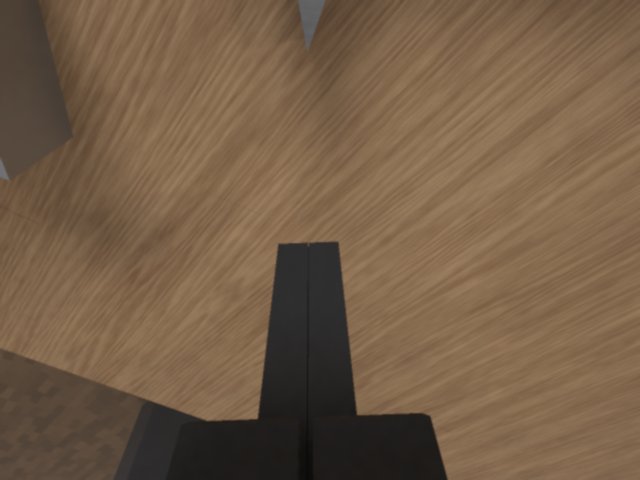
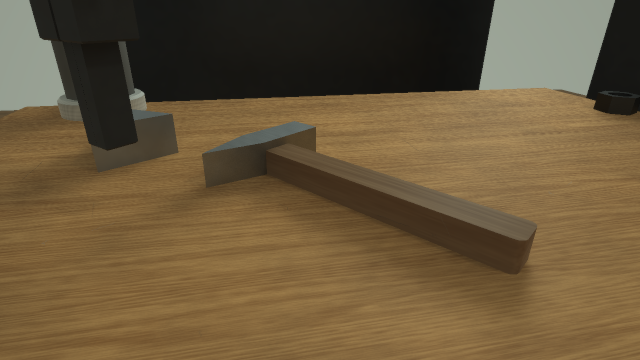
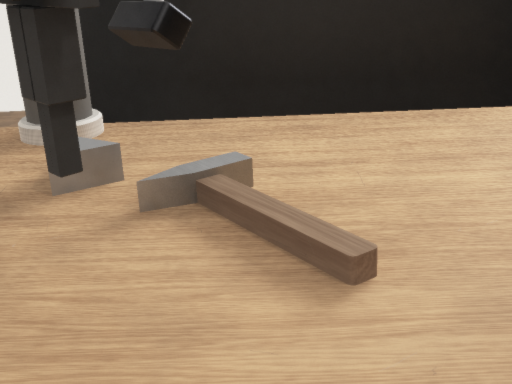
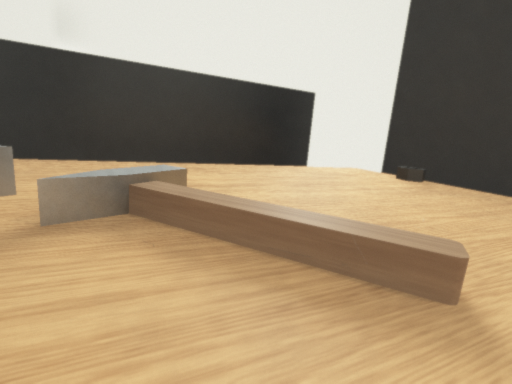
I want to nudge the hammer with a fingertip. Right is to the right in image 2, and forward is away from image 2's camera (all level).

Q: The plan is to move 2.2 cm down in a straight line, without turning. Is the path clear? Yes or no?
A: Yes
